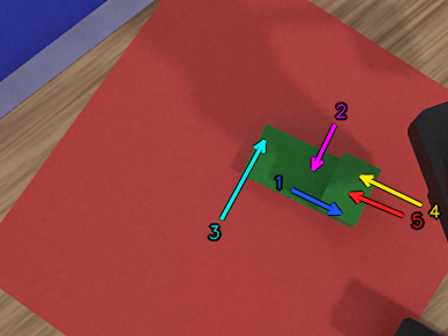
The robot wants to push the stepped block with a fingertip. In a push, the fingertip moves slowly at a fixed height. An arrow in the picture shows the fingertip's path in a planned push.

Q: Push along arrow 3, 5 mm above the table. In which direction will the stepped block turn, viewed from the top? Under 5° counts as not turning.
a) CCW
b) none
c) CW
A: c
